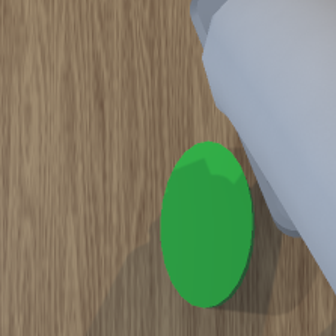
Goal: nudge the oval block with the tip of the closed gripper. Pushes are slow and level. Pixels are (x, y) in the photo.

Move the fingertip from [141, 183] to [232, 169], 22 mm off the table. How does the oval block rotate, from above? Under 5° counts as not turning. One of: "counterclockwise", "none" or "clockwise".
clockwise
